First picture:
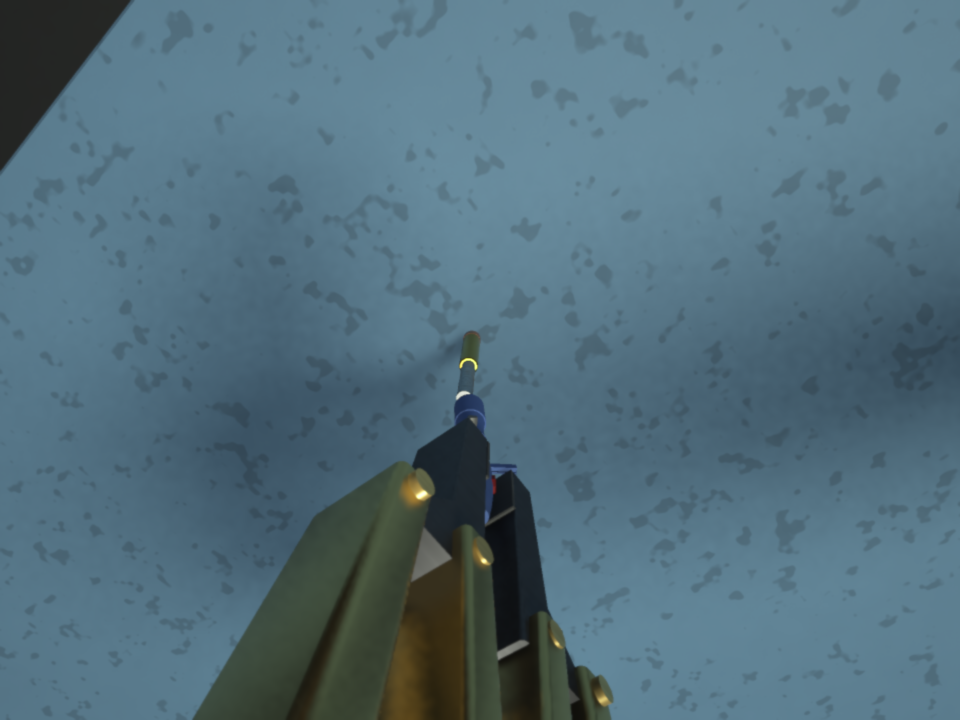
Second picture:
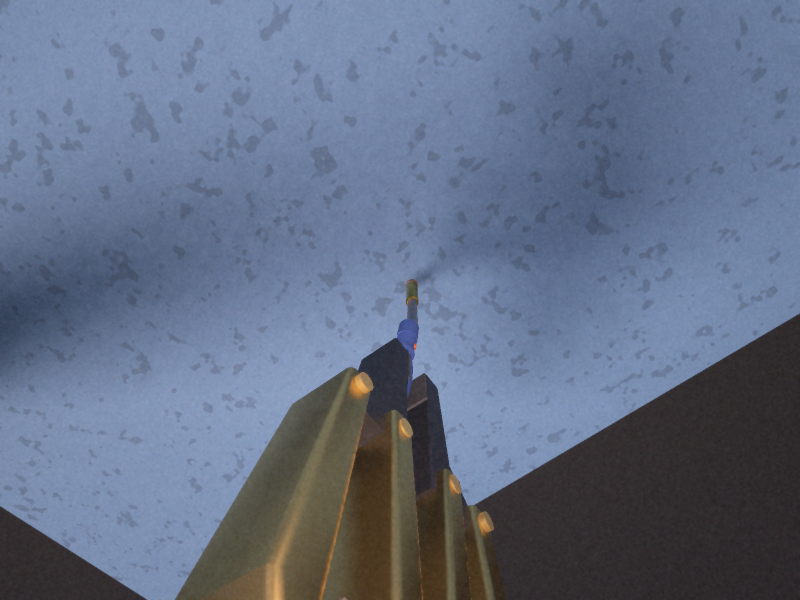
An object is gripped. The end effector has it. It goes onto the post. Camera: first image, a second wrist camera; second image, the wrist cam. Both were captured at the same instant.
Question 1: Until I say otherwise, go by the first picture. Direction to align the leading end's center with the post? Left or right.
Left
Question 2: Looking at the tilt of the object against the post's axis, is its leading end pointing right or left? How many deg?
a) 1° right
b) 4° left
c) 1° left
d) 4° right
b
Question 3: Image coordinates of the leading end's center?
(469, 407)
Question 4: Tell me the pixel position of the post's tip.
(464, 398)
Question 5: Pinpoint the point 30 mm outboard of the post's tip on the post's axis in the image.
(458, 444)
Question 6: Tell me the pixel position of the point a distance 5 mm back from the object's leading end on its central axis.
(469, 413)
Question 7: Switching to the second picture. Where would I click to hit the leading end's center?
(408, 327)
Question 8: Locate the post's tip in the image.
(412, 324)
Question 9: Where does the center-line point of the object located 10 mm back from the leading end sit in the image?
(407, 337)
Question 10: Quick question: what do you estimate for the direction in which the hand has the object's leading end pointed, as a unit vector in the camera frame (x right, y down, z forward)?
[0.10, -0.36, 0.93]
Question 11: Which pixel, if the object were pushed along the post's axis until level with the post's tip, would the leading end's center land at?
(408, 323)
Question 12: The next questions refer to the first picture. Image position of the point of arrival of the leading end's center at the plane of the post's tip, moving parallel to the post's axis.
(469, 400)
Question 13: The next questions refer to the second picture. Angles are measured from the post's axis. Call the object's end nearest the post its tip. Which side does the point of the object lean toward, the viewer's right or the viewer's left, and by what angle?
The viewer's right, 4°
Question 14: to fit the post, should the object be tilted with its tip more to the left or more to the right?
left
